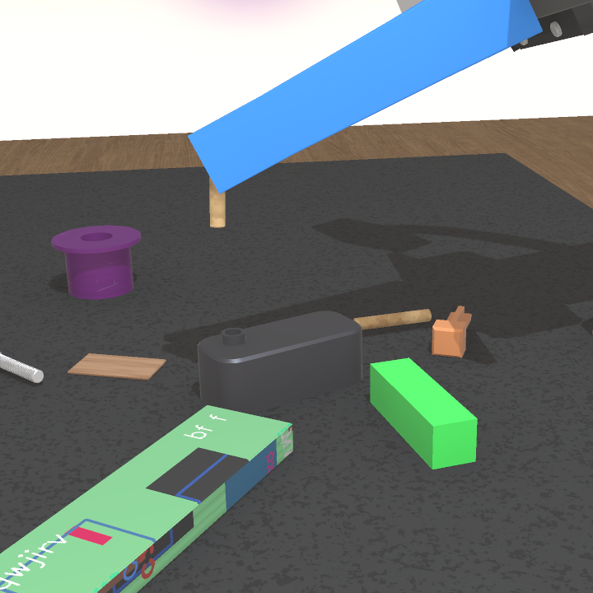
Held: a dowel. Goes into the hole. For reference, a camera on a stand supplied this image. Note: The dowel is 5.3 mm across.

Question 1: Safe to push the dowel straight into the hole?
Not yet. Tilt the dowel's top 2.6° left and 9.2° to the near side, pivoting on its leading end. Shift the dowel 3.5 mm right and 4.3 mm to the near side. Then slide it straight in.

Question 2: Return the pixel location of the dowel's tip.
(217, 226)

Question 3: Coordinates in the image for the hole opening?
(233, 332)

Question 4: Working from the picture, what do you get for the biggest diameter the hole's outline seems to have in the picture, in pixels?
17 px

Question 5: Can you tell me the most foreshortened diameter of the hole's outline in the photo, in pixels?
6 px

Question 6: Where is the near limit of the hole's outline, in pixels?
(233, 335)

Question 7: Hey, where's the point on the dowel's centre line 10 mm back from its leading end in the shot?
(217, 197)

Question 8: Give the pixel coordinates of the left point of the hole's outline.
(224, 332)

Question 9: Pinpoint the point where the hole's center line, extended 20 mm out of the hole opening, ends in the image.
(230, 277)

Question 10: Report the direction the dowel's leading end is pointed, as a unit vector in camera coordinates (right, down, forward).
[-0.01, 0.99, 0.17]

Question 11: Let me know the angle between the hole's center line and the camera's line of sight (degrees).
69.0°

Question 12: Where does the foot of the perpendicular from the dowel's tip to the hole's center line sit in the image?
(228, 229)

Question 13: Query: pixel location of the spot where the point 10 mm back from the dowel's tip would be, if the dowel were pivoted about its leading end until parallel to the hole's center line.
(216, 198)

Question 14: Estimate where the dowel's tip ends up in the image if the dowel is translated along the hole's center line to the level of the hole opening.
(223, 328)
